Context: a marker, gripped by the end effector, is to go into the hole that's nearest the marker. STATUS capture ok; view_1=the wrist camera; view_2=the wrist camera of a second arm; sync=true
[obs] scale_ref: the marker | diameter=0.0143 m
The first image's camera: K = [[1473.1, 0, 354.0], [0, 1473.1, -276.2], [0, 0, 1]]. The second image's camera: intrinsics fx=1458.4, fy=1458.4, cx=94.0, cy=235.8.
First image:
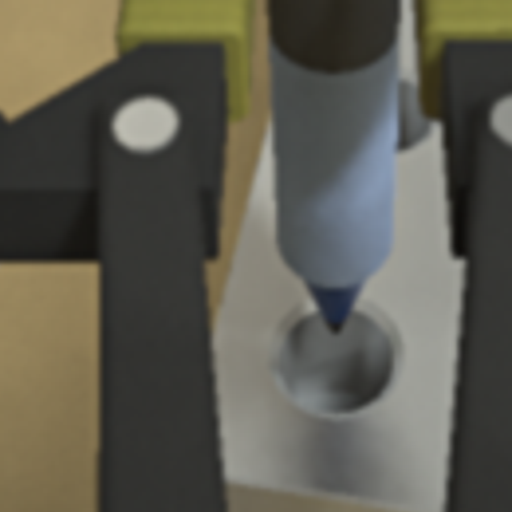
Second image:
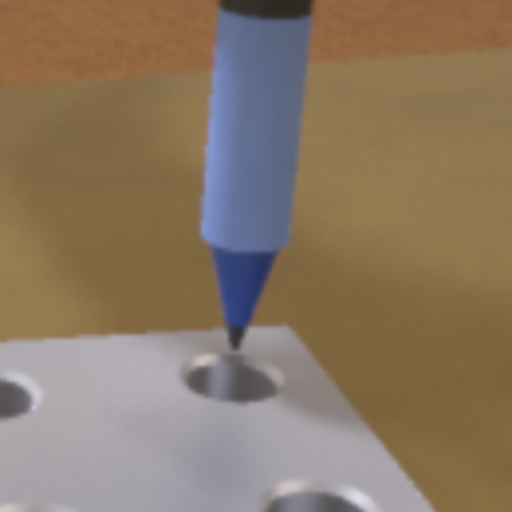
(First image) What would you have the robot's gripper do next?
It's lined up and straight, so push it straight in.
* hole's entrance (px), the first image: (336, 353)
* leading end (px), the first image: (335, 330)
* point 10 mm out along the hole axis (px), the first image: (336, 309)
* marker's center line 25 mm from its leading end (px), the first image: (334, 210)
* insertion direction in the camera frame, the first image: [-0.01, 0.82, 0.58]
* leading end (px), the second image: (234, 348)
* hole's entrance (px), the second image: (231, 377)
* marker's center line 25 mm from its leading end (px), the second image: (247, 208)
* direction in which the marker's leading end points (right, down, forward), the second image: [-0.05, 0.93, 0.37]
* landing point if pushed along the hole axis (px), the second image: (232, 377)
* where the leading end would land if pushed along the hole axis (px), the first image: (335, 353)
